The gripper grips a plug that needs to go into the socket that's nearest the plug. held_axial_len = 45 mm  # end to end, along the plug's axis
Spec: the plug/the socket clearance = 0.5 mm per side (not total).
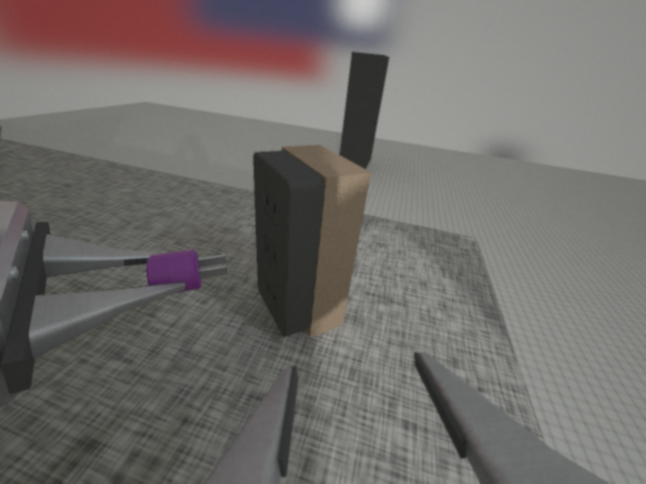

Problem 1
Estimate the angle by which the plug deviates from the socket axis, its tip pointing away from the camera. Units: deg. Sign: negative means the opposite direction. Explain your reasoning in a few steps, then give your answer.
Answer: If it were straight, the plug would be seen about 82° from end-on
It's seen about 91° from end-on
Its rear end leans 91 - 82 = 9° away from the camera, so its tip points toward the camera
So: -9
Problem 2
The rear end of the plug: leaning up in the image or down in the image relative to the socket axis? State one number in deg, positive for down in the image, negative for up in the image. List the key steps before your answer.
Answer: Tip at x=226, y=264
30 mm back along its center line: x=177, y=272
If it were straight, that would be at x=177, y=275
The difference has a component of 3.3 px up in the image
At about 1.58 px/mm, that's 3.3 / 1.58 = 2.1 mm
Its rear end leans asin(2.1 / 30) = 4° that way, so its tip points down in the image
So: -4
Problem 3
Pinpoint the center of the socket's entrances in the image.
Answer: x=271, y=253
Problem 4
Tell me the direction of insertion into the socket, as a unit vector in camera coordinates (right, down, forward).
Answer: [0.87, -0.20, 0.46]
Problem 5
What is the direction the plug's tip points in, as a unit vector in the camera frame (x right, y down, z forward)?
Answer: [0.94, -0.14, 0.31]
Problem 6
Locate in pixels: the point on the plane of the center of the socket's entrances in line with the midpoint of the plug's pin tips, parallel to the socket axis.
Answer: x=271, y=254
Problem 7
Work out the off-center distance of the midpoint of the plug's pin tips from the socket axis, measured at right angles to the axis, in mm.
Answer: 0.9 mm
